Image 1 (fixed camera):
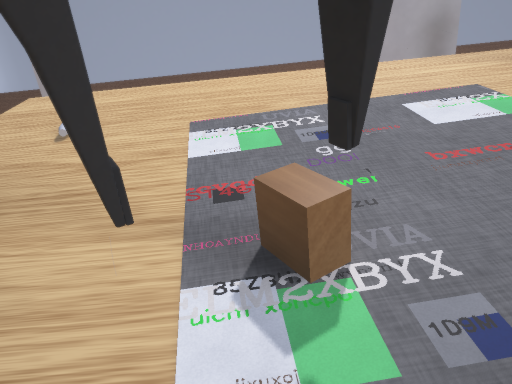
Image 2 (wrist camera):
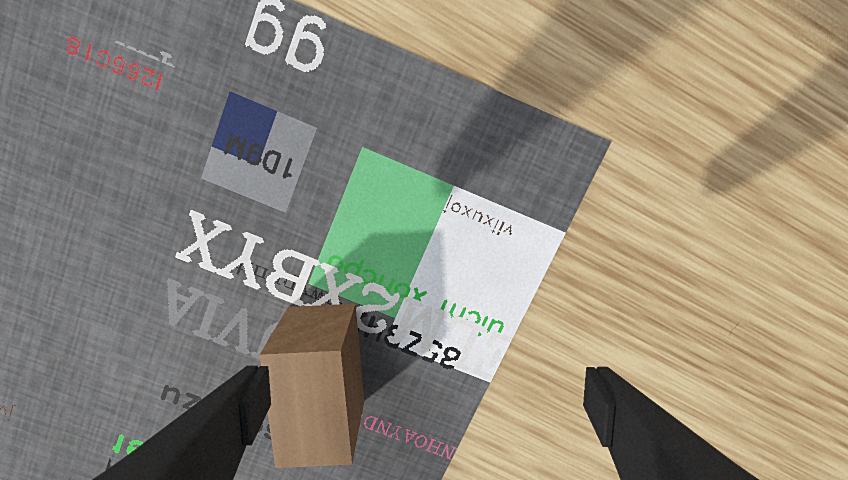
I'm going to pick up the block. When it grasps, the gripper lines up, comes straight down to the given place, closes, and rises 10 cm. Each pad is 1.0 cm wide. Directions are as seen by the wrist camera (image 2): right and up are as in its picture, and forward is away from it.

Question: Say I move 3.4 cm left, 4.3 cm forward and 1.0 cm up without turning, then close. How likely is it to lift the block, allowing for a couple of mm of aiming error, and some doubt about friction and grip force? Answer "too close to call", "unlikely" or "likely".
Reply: likely

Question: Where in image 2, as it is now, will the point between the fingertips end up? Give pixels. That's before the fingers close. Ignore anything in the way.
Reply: (313, 315)
